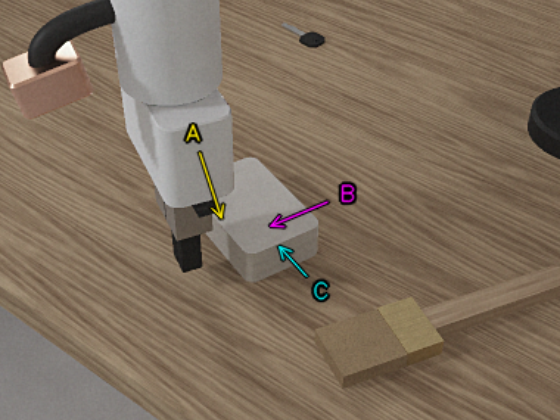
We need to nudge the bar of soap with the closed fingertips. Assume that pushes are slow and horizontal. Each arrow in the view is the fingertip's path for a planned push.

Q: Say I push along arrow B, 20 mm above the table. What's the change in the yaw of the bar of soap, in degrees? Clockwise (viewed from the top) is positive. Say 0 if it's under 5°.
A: 26

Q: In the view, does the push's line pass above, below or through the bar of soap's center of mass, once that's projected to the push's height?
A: Below it

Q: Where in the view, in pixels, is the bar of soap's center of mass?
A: [251, 216]

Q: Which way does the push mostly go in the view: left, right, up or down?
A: left

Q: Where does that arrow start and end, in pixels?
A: From [327, 202] to [271, 225]
